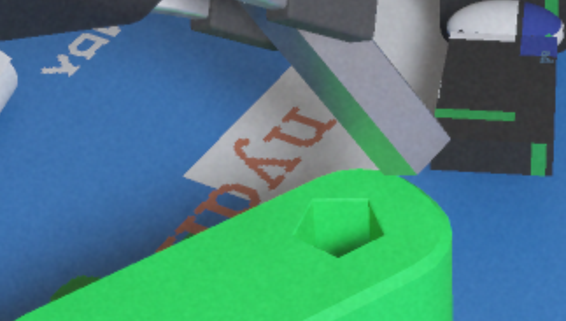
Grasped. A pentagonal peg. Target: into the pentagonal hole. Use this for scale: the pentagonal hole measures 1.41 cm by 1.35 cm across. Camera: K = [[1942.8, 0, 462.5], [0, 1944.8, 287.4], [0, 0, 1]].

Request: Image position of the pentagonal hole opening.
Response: (339, 224)

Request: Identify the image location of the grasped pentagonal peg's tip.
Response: (417, 150)

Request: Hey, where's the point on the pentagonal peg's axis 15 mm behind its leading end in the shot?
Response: (363, 84)

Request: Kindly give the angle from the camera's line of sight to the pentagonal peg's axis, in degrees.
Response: 61

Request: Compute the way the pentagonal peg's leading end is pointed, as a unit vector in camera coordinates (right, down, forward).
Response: [0.54, 0.64, 0.55]

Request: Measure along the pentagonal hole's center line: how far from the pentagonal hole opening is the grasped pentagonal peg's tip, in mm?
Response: 3.5 mm

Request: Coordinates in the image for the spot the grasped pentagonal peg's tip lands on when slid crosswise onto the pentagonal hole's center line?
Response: (338, 207)

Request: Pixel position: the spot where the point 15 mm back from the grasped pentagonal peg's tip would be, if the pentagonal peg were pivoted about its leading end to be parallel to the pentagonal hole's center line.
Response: (415, 74)

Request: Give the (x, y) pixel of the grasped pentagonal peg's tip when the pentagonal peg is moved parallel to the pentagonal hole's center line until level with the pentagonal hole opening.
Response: (417, 166)

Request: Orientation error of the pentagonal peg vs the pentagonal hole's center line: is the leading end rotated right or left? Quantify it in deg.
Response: 33° right

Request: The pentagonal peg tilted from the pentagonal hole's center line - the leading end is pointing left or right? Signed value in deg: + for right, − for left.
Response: 33

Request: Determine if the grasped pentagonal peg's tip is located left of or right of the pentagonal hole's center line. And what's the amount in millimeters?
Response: 12.7 mm right

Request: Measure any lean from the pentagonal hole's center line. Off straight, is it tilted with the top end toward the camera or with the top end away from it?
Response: Top away

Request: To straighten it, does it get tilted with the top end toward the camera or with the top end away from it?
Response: Top toward

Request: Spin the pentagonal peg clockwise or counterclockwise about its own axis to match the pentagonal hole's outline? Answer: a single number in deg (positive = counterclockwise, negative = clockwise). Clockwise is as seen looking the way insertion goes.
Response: -2

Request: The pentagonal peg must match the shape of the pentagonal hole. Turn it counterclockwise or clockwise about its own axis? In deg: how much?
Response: 2° clockwise

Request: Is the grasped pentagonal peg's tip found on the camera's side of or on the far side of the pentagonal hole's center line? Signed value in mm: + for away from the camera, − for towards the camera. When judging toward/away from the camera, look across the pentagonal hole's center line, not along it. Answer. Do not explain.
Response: 13.4

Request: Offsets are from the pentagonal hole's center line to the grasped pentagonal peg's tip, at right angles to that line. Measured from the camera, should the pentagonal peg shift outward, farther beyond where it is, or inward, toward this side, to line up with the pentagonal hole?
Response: Inward
